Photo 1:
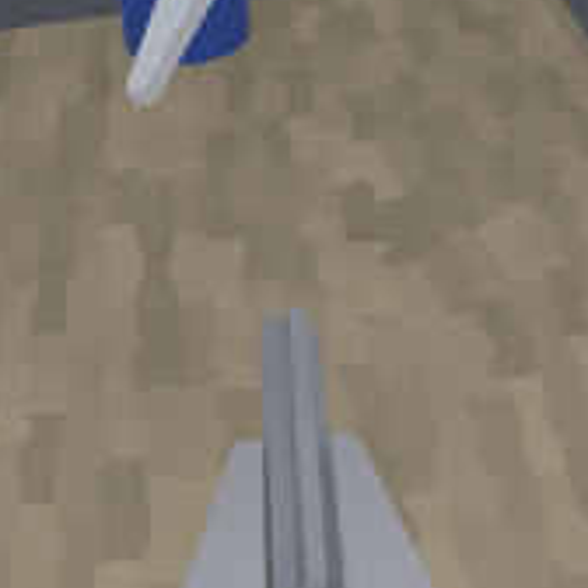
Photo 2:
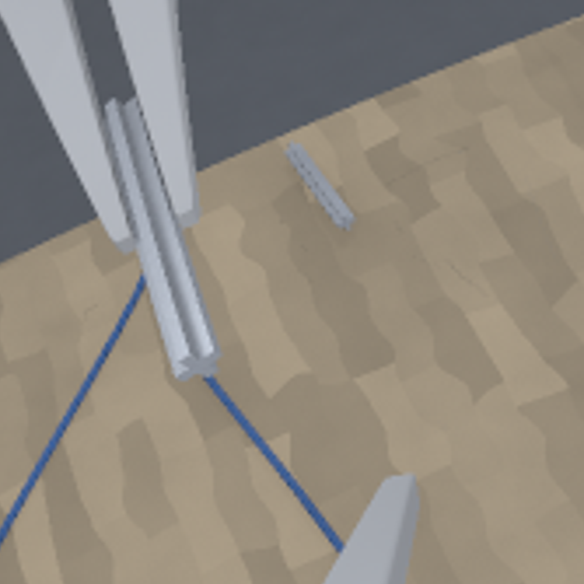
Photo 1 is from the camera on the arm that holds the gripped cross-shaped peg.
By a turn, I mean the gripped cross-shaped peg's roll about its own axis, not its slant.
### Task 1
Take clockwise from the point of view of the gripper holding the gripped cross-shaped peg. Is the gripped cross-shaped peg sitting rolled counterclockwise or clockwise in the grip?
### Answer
Clockwise
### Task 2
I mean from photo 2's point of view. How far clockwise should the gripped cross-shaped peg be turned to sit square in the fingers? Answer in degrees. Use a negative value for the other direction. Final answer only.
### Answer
18.9
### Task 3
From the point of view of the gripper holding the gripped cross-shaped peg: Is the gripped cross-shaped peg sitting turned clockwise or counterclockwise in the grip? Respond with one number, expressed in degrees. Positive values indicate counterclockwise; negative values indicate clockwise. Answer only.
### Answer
-18.9
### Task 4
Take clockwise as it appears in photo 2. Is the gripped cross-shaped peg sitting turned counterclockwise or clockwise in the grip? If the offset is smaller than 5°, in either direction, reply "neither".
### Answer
Counterclockwise
